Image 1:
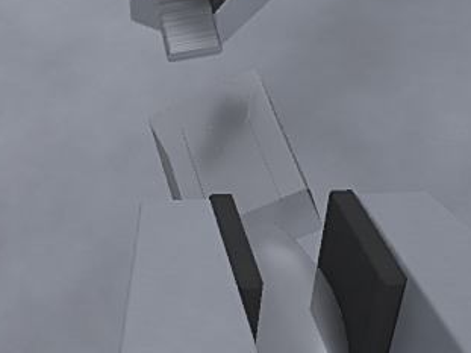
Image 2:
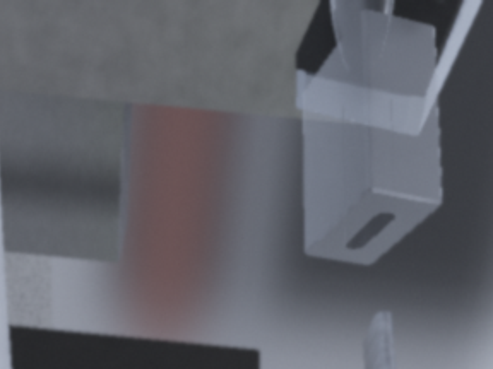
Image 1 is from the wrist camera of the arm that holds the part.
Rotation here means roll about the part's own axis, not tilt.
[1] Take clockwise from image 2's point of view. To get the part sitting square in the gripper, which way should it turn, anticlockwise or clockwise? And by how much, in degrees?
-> Anticlockwise, 24°
